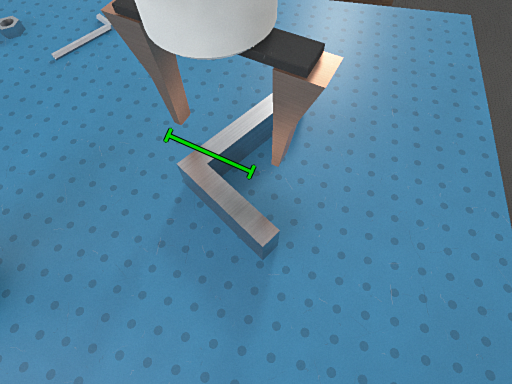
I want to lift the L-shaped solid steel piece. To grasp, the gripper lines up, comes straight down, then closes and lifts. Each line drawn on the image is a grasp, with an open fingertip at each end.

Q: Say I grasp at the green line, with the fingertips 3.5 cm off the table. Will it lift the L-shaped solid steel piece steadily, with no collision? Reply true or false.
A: false
